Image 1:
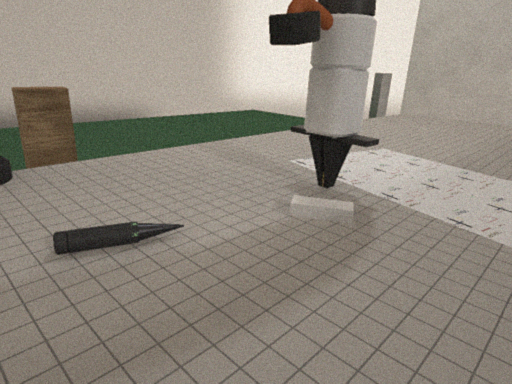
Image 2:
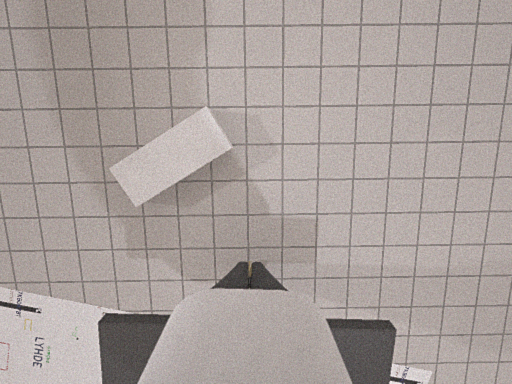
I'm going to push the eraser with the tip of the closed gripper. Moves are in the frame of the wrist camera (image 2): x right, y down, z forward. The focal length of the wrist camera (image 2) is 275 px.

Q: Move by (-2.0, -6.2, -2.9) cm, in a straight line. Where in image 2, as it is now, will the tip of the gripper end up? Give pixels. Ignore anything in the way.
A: (203, 150)

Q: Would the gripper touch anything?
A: No
